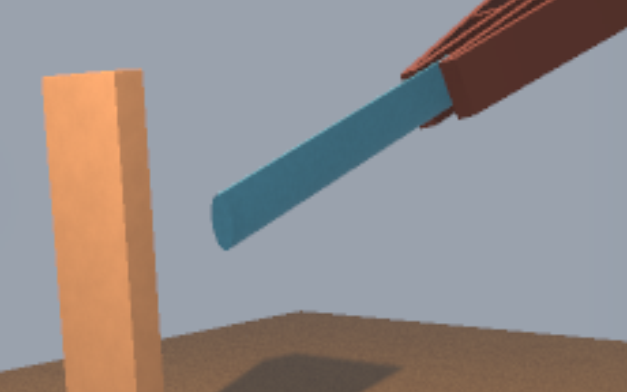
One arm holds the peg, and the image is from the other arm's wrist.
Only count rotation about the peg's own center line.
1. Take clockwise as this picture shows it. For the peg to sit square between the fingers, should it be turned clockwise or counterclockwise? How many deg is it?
counterclockwise, 18.9°
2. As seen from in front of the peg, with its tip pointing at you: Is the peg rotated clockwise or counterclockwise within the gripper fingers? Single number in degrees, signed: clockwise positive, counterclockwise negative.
18.9
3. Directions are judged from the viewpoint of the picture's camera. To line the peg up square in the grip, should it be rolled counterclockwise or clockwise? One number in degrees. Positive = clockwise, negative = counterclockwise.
-18.9
